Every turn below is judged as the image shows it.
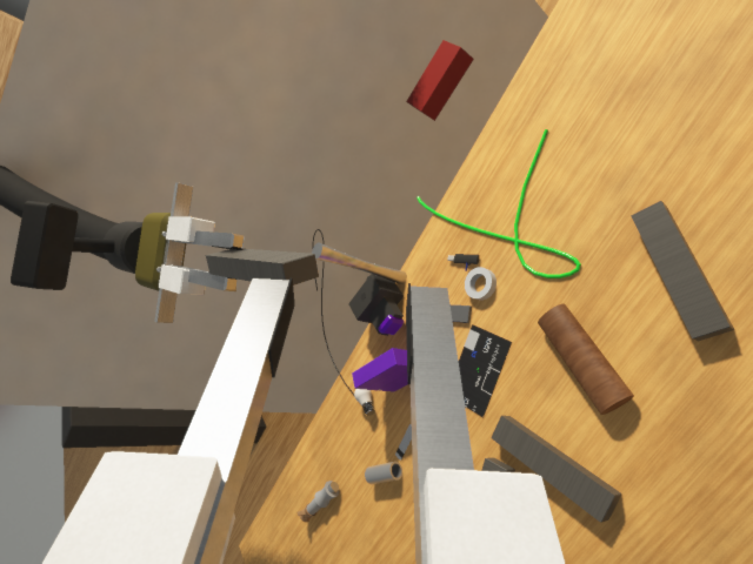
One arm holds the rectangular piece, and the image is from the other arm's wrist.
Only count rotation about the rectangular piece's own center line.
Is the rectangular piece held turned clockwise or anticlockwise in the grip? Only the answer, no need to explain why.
anticlockwise
